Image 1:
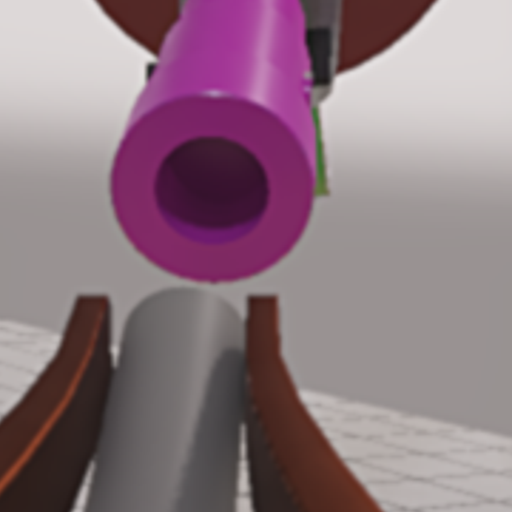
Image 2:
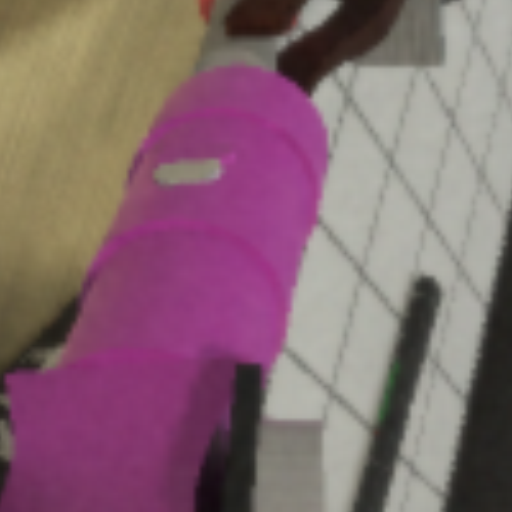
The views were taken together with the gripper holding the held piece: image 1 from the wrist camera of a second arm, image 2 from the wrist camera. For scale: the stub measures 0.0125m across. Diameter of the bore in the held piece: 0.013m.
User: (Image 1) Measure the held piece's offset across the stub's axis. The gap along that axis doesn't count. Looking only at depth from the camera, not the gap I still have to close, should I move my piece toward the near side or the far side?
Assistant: Toward the far side.
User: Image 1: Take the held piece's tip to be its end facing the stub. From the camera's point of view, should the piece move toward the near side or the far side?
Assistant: Toward the far side.
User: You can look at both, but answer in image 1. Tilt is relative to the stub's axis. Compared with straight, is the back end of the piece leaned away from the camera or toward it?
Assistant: Away from the camera
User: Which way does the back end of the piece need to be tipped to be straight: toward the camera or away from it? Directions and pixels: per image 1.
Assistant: The back end needs to be tipped toward the camera.
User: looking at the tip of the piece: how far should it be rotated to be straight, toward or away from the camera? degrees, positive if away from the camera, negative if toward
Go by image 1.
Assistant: +4°
